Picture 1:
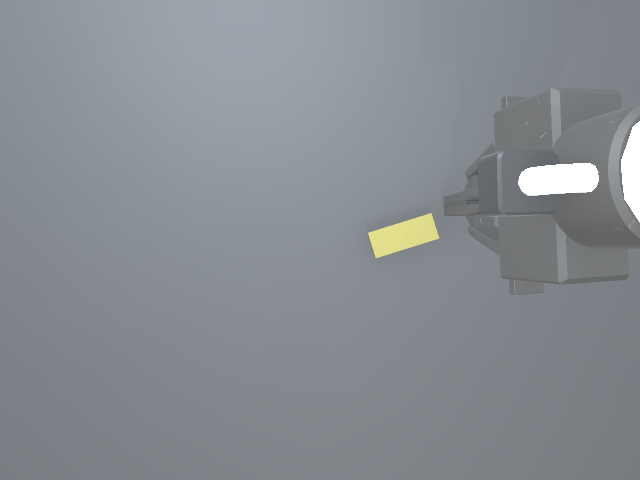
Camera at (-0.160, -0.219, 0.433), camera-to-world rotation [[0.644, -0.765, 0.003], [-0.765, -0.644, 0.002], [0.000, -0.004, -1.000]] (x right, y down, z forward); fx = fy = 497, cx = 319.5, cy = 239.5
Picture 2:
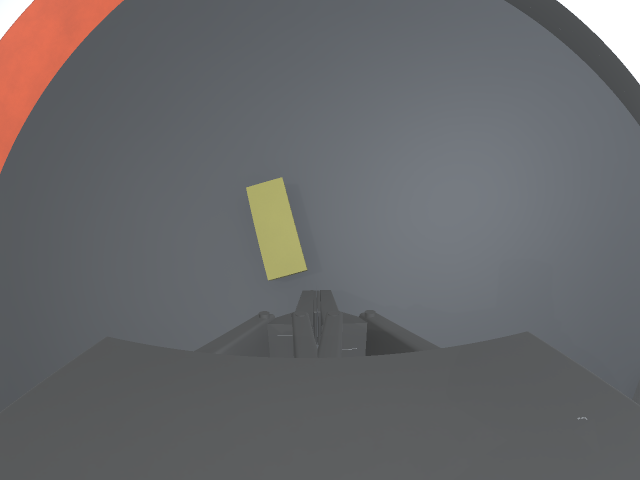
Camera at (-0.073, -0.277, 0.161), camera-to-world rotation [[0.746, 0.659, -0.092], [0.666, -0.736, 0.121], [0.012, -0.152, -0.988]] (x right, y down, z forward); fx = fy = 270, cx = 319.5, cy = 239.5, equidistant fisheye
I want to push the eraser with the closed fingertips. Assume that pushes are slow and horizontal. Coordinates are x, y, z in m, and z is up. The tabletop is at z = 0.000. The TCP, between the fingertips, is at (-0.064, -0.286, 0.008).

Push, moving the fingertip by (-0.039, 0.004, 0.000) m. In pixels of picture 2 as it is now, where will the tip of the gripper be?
(271, 253)

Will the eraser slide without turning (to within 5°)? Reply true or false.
false

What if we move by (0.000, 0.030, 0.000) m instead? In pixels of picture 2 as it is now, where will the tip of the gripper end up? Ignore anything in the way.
(351, 265)

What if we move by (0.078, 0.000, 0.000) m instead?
(412, 383)
